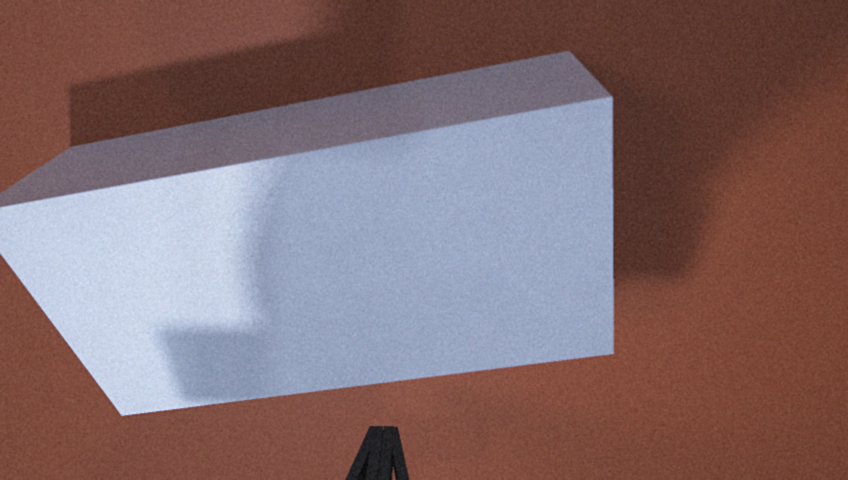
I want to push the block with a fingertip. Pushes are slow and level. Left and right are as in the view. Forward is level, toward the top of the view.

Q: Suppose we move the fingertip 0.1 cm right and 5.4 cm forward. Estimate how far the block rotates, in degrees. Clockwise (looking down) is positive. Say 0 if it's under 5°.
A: -21

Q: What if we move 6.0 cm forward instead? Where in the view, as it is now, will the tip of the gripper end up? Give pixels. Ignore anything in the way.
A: (368, 187)
